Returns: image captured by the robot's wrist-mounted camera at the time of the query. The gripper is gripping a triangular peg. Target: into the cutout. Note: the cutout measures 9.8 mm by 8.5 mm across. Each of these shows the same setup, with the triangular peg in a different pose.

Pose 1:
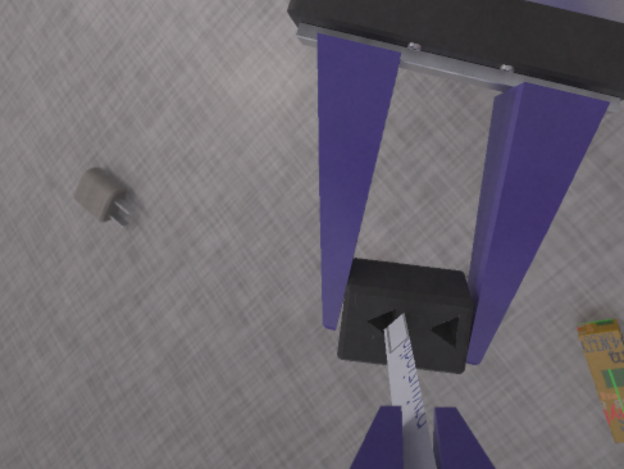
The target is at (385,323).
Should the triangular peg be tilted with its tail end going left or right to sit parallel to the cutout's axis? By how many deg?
Left, 5°
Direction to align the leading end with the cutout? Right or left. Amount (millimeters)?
Left, 4.1 mm
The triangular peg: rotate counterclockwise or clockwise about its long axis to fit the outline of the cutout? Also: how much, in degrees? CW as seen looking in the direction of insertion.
Clockwise, 15°
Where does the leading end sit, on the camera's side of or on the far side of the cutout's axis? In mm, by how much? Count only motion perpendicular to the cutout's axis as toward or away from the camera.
Far side, 0.6 mm
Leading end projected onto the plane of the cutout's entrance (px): (398,325)
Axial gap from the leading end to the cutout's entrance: 0.8 mm

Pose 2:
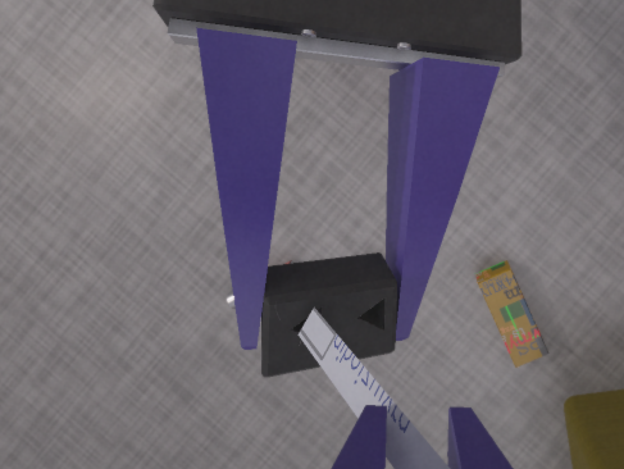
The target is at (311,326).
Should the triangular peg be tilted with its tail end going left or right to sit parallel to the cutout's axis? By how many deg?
Left, 18°
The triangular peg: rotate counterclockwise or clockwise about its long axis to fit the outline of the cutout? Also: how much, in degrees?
Clockwise, 23°
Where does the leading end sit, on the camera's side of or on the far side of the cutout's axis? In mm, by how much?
Camera's side, 1.9 mm
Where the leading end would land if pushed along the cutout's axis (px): (311,319)
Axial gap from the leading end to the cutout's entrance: 1.7 mm

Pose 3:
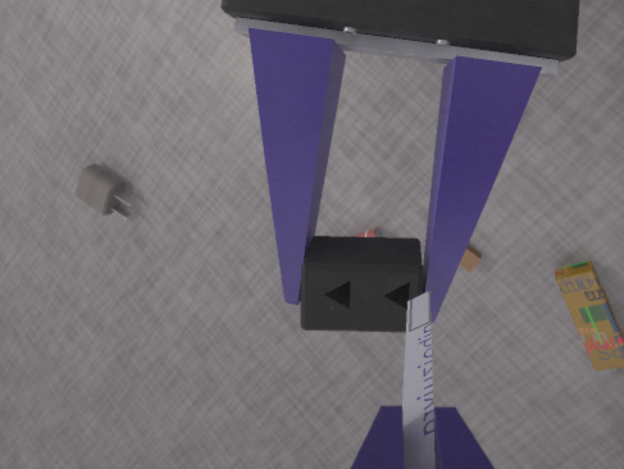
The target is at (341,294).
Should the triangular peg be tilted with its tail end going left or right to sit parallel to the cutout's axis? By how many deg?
Right, 3°
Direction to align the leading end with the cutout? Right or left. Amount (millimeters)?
Left, 25.9 mm
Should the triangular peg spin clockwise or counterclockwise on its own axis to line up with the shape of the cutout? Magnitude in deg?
0°
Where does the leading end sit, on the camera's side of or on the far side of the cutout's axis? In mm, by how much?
Camera's side, 5.4 mm
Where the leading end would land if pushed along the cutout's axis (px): (420,283)
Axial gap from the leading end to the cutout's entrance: 9.3 mm

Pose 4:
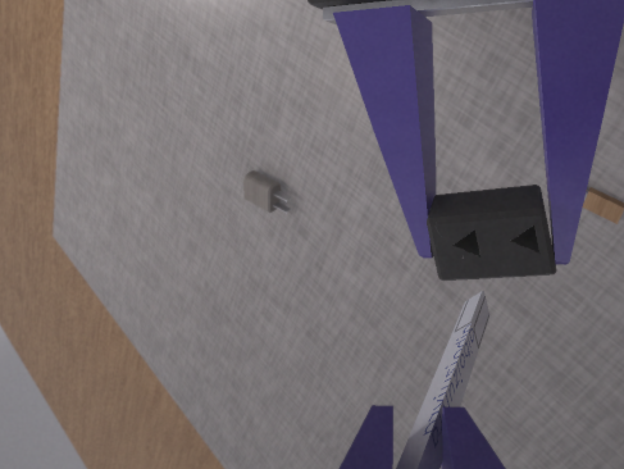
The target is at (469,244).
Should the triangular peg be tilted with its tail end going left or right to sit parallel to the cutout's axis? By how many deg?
Right, 11°
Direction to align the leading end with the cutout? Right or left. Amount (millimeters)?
Left, 4.7 mm
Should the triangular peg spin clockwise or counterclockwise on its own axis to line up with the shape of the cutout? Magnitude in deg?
Clockwise, 3°
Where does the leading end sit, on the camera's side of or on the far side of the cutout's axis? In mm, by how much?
Far side, 6.3 mm
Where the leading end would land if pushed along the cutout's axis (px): (481,263)
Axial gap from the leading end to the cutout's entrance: 18.8 mm

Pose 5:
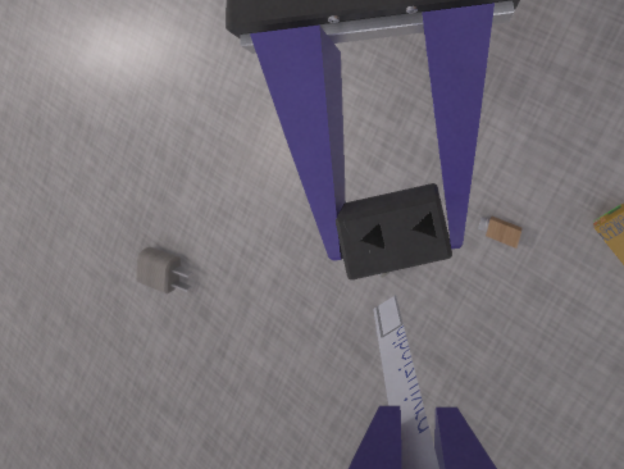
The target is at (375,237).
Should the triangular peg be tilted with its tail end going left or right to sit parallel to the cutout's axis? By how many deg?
Left, 12°
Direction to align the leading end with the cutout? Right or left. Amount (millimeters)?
Left, 8.0 mm
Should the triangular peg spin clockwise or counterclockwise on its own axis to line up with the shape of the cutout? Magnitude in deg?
Counterclockwise, 15°
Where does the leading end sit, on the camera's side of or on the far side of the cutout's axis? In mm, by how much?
Far side, 9.3 mm
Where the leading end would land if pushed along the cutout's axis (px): (392,266)
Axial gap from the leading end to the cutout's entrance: 27.9 mm

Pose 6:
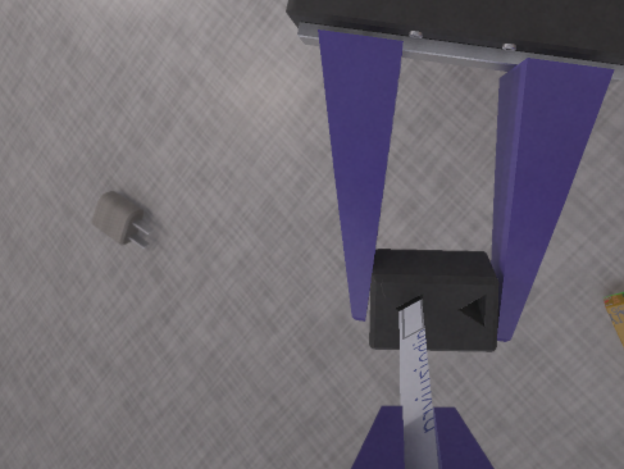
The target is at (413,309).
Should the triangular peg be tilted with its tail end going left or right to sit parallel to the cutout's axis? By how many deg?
0°
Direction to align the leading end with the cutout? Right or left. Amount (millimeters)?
0.0 mm
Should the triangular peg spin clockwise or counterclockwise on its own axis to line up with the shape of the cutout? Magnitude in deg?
0°
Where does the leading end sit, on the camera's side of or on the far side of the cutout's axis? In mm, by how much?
0.0 mm
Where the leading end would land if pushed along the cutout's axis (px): (413,309)
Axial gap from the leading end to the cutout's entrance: 1.4 mm

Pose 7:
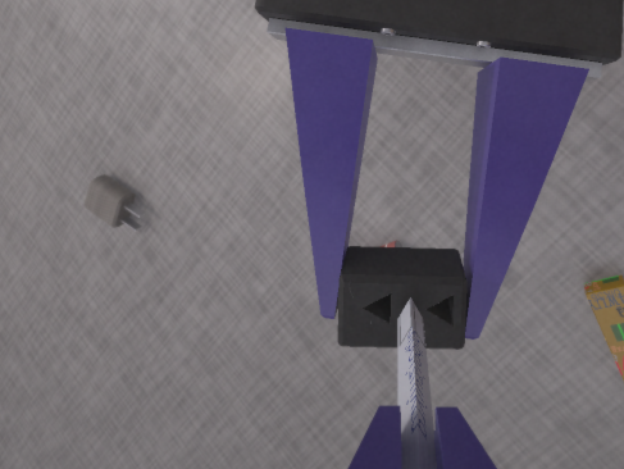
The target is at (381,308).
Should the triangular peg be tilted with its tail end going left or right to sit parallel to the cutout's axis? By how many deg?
0°
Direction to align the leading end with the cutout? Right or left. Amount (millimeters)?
Left, 9.0 mm
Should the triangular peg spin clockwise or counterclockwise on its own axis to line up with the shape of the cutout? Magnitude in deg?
Clockwise, 32°
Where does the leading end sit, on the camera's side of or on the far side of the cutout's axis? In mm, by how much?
Camera's side, 0.2 mm
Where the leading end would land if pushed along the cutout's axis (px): (410,308)
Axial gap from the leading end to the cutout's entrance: 1.8 mm

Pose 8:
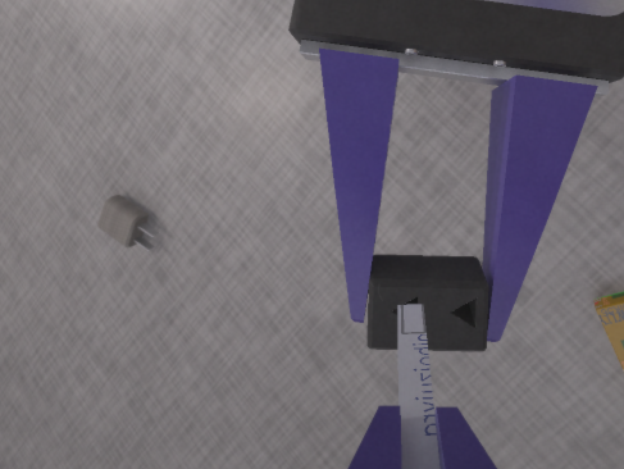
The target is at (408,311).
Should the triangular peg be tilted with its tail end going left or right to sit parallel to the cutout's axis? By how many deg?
0°
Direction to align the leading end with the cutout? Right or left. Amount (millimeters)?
Left, 0.6 mm
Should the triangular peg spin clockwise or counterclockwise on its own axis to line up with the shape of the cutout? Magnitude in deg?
Counterclockwise, 27°
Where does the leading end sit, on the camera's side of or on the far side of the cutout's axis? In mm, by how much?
Camera's side, 6.5 mm
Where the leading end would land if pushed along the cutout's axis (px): (409,292)
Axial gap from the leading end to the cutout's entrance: 10.8 mm
